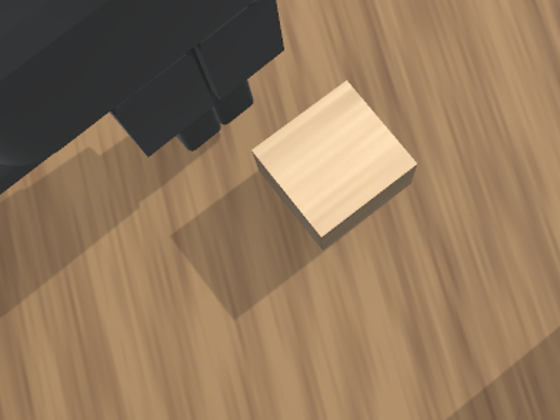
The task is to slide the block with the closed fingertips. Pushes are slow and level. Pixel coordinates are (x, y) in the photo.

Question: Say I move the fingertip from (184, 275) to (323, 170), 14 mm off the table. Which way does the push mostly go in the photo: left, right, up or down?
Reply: right

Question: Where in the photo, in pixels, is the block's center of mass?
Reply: (334, 167)

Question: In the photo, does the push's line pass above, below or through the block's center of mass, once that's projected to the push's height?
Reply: Through it

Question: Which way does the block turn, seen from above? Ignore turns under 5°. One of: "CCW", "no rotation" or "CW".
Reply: no rotation
